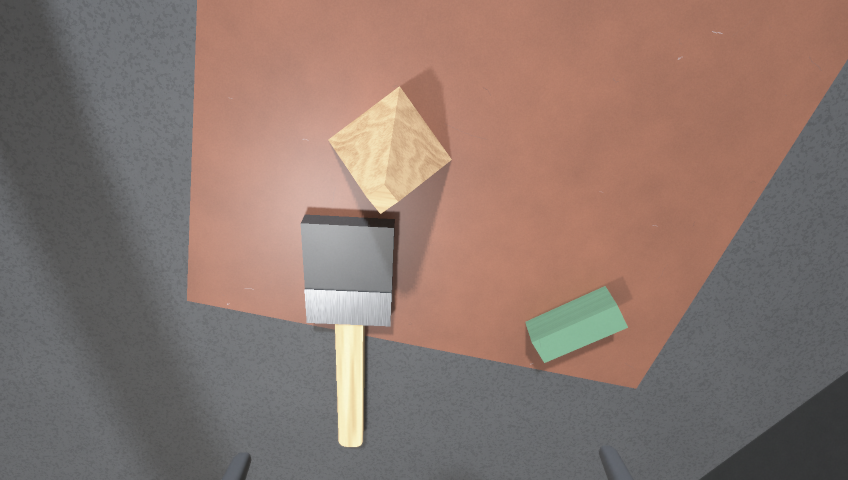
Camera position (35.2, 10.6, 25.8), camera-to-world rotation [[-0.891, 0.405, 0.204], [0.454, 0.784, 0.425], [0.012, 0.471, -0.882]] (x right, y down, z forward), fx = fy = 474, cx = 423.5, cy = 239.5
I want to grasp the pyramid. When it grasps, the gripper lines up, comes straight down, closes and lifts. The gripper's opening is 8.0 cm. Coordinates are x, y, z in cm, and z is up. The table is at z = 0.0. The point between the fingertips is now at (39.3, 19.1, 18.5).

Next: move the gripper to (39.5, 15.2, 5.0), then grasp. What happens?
The fingers miss it, and close on air.

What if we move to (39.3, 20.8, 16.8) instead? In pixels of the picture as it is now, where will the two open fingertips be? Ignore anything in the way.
(308, 437) and (597, 431)
